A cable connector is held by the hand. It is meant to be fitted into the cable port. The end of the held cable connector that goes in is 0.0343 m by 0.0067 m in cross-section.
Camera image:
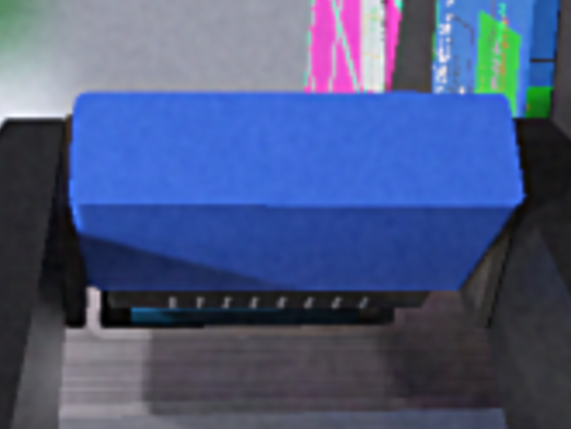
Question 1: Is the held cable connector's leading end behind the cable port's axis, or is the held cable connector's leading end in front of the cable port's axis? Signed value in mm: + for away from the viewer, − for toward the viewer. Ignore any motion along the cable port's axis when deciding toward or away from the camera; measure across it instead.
-1.8

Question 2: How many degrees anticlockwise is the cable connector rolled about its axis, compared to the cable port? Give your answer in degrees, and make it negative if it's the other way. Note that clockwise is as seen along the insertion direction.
-2

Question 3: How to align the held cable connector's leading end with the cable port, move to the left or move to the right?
left

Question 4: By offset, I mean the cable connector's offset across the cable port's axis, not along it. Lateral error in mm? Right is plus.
1.8 mm

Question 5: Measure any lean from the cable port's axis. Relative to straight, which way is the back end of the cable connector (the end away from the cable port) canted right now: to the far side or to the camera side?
Camera side

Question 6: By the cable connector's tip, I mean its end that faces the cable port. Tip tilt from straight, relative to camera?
6° away from the camera.
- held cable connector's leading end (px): [265, 279]
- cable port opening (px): [246, 298]
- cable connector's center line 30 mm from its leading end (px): [289, 167]
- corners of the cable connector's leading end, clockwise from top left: [111, 250], [417, 251], [423, 309], [109, 308]
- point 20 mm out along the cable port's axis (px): [258, 219]
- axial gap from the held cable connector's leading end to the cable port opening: 9.8 mm
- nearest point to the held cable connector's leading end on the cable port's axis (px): [251, 262]
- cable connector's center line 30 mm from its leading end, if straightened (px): [291, 134]
